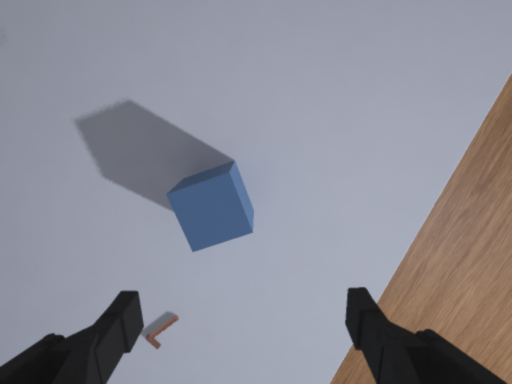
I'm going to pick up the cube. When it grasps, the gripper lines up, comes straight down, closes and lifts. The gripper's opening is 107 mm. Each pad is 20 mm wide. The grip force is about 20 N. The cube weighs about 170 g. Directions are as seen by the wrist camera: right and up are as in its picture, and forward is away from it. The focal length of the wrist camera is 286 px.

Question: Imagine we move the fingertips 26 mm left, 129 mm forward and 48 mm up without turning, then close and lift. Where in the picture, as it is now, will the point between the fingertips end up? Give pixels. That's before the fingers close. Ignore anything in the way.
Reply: (222, 204)

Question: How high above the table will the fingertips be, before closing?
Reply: 21 mm

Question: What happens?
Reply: It's held firmly, and lifts cleanly.

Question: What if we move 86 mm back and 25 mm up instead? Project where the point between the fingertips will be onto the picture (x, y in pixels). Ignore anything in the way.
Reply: (226, 351)

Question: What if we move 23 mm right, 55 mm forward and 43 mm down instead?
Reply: (279, 336)

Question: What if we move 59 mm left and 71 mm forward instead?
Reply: (170, 270)

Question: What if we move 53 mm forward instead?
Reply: (246, 277)
